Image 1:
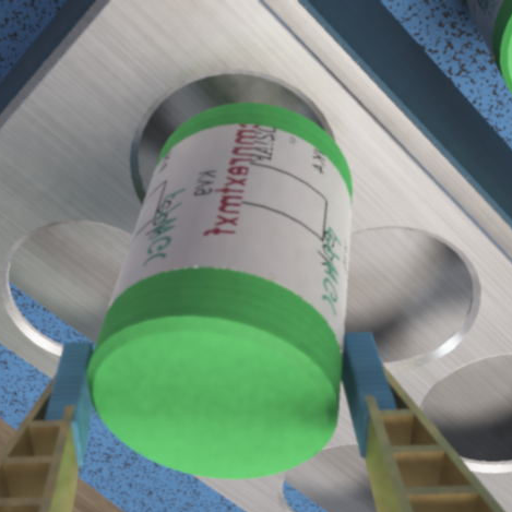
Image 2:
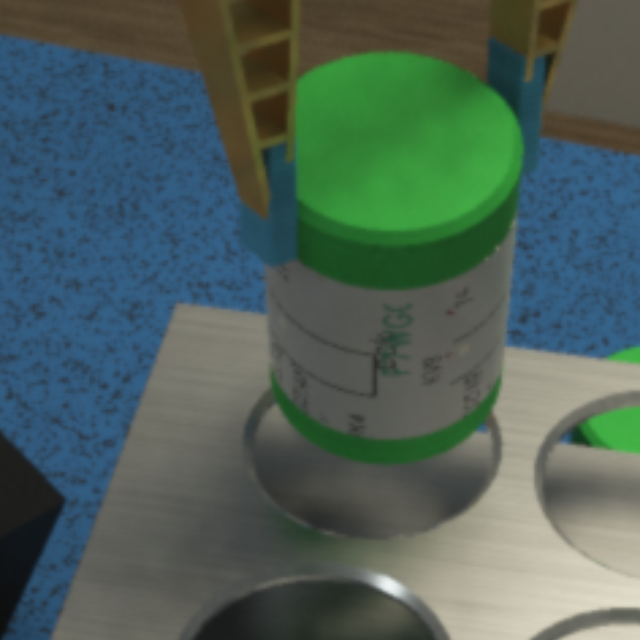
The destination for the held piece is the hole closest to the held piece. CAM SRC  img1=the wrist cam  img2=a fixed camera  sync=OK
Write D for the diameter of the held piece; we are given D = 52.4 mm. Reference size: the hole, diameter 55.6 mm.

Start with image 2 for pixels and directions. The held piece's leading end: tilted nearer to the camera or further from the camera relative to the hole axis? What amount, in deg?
Further, 9°
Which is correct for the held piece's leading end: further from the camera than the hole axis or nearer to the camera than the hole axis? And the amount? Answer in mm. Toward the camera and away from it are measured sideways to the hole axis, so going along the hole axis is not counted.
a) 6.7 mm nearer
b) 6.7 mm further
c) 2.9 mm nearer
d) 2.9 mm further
b
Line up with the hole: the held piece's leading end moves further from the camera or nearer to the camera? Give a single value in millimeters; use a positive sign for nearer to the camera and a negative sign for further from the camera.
6.7
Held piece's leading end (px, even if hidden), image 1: (253,185)
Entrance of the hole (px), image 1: (232,170)
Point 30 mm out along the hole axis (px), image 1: (227,227)
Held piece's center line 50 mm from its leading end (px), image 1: (226,318)
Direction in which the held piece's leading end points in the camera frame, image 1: [0.18, -0.72, 0.67]
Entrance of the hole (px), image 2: (372,441)
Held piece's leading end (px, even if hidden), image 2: (385,374)
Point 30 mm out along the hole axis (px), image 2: (374,346)
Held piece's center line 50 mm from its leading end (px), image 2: (389,228)
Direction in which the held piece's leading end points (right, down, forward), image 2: [-0.03, 0.61, 0.79]
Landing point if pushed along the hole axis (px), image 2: (384,421)
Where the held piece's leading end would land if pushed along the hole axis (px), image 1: (254,158)
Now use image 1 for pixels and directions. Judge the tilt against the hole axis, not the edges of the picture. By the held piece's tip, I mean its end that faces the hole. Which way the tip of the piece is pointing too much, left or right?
It points too much to the right.
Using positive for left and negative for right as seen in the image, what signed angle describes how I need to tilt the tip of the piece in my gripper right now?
5°
